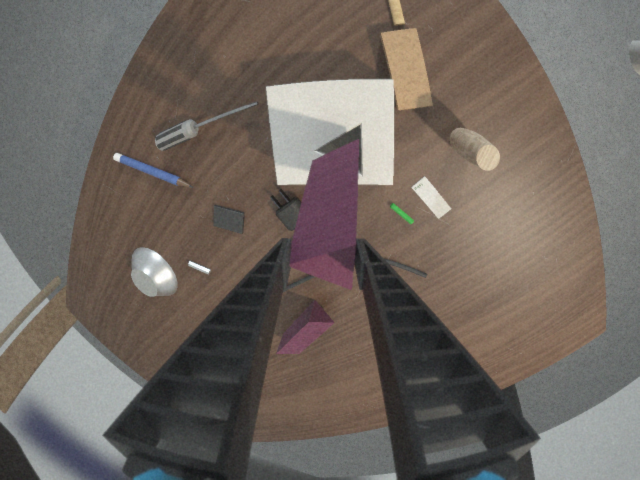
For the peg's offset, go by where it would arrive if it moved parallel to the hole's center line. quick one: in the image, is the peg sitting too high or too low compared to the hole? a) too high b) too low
b
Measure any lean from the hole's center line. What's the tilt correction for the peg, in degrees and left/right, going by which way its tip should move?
3° right
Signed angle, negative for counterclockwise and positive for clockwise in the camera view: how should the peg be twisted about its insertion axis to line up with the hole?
-4°
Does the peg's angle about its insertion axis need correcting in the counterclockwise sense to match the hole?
Yes.
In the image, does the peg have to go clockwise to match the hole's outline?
No.
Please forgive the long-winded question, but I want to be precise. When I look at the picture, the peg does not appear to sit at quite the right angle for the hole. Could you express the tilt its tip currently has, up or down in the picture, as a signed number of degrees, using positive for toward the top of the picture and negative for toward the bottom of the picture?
+18°
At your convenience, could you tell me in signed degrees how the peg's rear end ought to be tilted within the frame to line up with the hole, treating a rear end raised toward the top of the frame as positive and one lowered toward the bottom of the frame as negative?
+18°
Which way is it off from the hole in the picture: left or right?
Left
